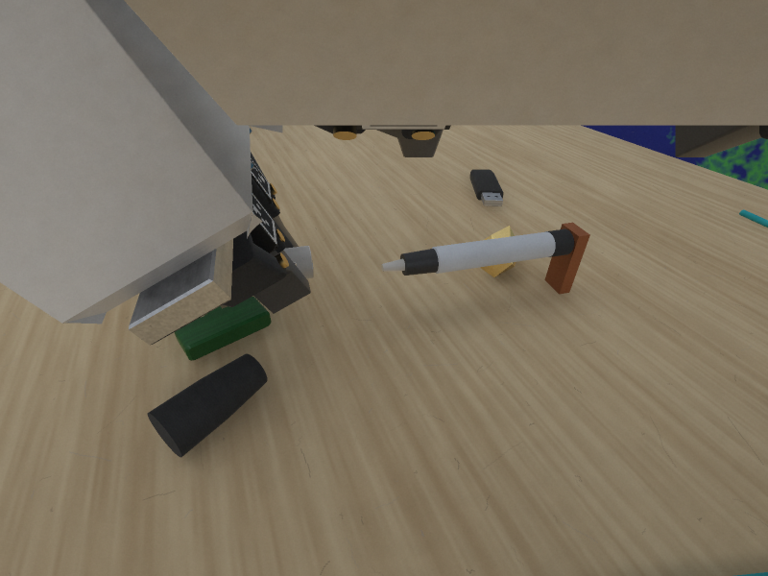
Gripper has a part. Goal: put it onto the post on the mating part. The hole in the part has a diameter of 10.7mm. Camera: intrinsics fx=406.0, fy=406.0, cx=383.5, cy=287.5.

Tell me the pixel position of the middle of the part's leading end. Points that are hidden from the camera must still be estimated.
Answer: [311, 261]
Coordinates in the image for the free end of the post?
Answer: [382, 267]
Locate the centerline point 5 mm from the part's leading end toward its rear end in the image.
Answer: [298, 263]
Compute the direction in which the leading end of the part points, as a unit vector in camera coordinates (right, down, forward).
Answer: [0.96, -0.15, 0.22]
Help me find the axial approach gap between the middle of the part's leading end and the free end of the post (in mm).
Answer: 28 mm
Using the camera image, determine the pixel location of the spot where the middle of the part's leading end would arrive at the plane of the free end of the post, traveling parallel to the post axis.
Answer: [381, 252]
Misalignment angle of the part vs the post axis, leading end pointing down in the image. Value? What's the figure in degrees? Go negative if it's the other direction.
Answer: 0
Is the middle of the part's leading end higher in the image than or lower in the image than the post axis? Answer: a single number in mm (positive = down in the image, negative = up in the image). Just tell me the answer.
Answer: -6
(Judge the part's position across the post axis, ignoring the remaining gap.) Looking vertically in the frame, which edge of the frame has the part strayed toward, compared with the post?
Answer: The top edge
